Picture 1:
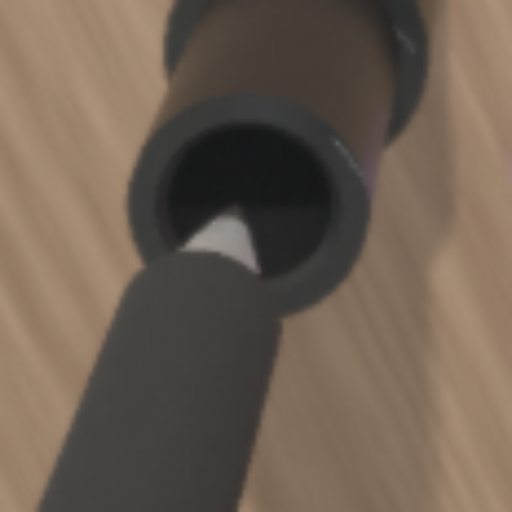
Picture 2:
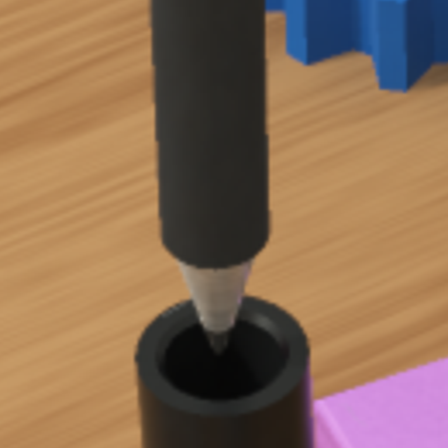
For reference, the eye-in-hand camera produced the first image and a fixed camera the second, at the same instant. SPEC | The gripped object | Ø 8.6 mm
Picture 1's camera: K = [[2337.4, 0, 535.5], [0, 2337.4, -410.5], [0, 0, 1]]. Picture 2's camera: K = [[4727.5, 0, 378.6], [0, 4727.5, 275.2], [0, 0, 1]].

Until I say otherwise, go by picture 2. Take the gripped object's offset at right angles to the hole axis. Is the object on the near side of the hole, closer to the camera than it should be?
Yes
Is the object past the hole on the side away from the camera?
No
